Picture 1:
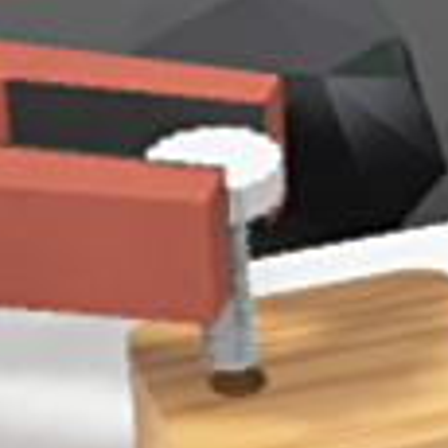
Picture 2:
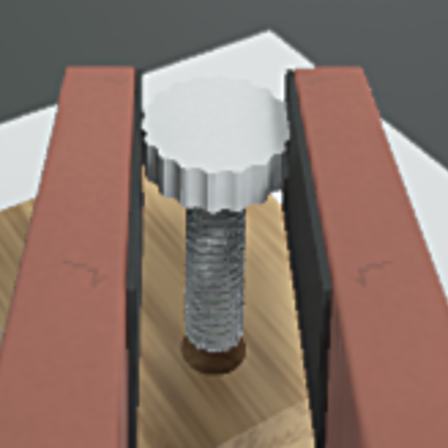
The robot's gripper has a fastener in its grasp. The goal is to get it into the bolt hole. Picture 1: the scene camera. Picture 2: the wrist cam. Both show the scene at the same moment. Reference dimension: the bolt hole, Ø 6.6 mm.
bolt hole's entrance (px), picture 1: (237, 381)
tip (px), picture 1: (231, 357)
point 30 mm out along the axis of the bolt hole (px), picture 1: (221, 138)
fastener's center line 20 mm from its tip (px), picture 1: (215, 196)
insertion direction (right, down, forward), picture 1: [0.01, 0.86, 0.51]
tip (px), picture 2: (213, 329)
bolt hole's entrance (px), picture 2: (213, 348)
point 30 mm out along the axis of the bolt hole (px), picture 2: (217, 88)
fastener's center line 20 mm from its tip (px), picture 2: (216, 160)
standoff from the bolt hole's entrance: 2.9 mm
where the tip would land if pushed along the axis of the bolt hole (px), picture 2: (213, 353)
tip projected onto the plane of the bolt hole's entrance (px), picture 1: (232, 380)
